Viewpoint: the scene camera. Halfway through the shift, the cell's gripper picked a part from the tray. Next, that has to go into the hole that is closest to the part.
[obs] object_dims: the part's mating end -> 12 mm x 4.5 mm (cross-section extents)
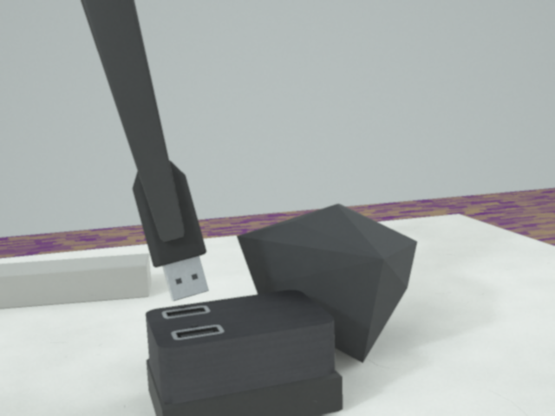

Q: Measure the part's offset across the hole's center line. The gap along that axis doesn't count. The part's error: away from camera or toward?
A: Away from the camera.

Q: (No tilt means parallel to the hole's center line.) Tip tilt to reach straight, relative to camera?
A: 18° away from the camera.

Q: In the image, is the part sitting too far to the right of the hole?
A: Yes

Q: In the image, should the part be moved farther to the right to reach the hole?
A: No

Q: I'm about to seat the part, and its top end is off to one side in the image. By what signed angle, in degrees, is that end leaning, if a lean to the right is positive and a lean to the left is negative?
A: -11°
